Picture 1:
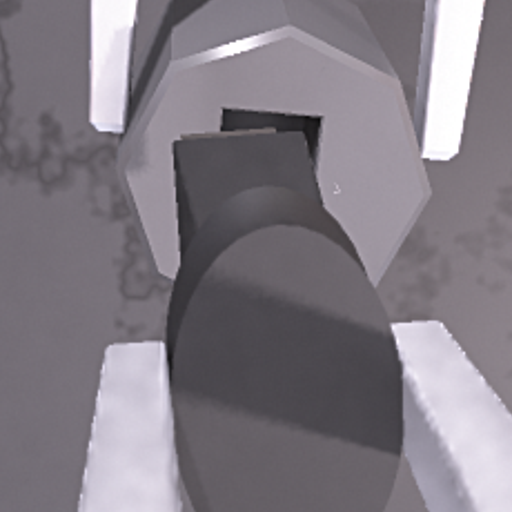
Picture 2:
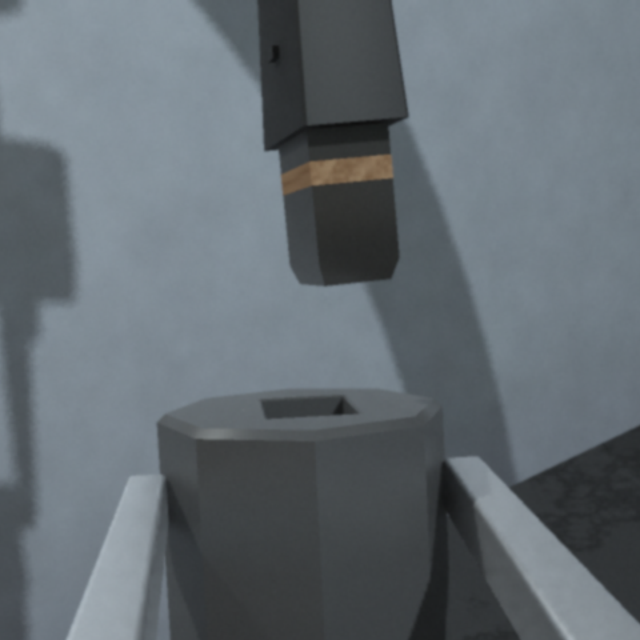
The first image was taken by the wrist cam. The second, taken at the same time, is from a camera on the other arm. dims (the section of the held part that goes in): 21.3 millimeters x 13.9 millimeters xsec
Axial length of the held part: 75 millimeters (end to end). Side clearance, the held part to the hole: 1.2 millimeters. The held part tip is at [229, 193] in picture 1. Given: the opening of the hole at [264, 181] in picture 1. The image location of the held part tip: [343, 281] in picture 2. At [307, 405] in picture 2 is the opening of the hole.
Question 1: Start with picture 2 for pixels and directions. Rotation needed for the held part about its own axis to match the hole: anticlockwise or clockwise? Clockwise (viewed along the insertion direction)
clockwise

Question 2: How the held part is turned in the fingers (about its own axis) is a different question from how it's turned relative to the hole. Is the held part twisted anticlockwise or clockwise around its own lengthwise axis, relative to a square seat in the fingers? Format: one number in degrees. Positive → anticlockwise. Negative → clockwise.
0

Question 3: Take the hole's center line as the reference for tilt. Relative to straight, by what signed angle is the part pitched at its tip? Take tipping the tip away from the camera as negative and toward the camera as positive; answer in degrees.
-2°

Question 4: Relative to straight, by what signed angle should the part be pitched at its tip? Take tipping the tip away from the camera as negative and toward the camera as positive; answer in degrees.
+2°

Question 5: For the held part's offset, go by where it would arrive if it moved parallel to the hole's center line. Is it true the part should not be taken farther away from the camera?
No

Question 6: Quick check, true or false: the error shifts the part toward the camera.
True

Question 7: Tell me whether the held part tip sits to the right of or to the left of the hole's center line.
right

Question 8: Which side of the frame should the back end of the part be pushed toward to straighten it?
Right

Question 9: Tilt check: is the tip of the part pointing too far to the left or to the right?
right
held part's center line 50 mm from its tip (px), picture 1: [263, 319]
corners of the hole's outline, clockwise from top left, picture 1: [222, 109], [321, 117], [305, 251], [209, 243]
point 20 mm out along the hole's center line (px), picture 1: [271, 222]
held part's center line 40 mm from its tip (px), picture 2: [322, 52]
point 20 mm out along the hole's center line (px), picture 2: [302, 298]
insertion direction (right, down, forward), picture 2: [0.06, 1.00, 0.07]
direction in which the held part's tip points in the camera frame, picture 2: [0.10, 0.99, 0.10]
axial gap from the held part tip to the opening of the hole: 22.8 mm
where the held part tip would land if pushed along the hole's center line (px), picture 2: [349, 407]
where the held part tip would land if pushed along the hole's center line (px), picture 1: [225, 149]

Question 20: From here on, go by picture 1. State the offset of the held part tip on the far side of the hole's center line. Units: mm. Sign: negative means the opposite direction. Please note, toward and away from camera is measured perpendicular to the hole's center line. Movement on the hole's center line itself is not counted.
-6.5

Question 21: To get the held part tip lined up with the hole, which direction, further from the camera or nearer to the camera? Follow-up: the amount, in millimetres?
further, 6.5 mm

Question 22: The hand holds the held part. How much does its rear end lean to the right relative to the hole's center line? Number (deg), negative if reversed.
3

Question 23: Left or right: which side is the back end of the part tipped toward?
Right
